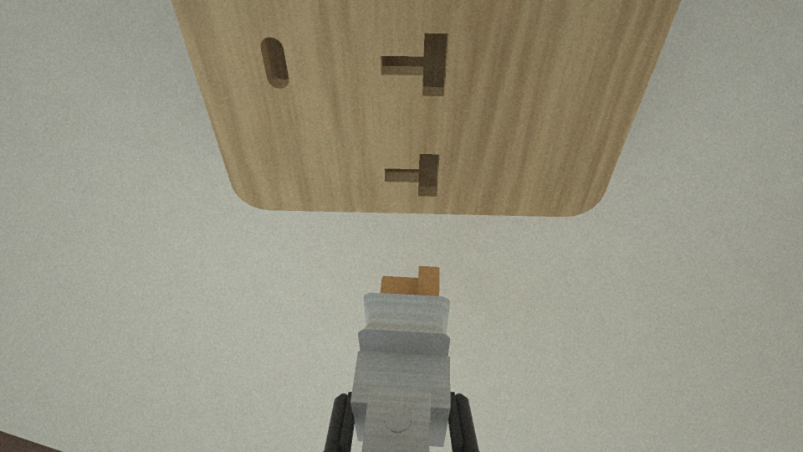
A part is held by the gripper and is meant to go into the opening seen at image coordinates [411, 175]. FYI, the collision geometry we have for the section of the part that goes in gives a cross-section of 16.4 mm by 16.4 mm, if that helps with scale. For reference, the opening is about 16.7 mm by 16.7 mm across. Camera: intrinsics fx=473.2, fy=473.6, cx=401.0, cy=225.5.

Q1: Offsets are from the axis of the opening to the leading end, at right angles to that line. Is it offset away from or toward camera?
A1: Away
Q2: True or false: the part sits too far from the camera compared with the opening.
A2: True
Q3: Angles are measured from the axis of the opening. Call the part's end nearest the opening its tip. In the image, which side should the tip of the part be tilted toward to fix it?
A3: Left
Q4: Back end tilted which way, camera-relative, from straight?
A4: Away from the camera.
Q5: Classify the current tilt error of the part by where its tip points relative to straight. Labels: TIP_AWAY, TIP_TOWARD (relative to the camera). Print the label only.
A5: TIP_TOWARD
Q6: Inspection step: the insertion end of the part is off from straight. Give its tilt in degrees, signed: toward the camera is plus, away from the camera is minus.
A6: 2°
